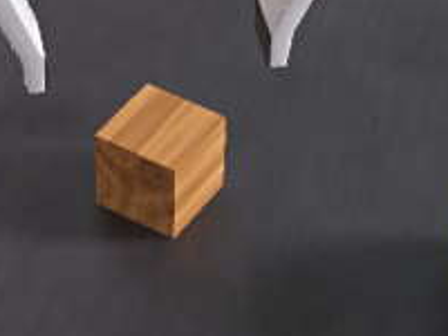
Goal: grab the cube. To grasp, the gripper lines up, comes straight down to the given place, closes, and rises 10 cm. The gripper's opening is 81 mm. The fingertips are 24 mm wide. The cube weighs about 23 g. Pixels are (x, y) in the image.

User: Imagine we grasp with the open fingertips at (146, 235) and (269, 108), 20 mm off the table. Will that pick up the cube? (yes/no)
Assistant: yes
